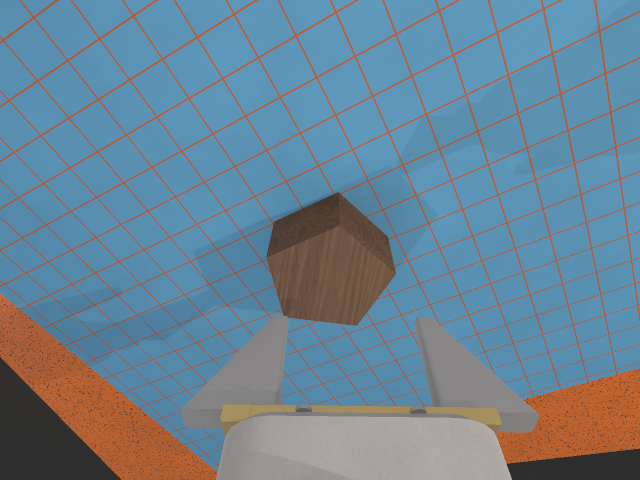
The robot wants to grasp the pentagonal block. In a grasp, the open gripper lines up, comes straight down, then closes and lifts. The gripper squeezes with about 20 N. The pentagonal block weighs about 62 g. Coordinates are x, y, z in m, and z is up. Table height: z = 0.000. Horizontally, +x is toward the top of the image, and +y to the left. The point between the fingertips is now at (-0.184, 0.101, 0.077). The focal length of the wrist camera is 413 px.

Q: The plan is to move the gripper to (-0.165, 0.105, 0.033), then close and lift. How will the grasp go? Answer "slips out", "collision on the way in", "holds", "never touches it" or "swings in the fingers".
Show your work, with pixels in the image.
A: Open fingertips: (287, 226) and (397, 226)
Their height above the table: 0.033 m
Way in: clear.
The fingers overlap it by 0.003 m from their tips.
They meet a corner or a slope.
That's too steep for friction to hold.
Answer: slips out
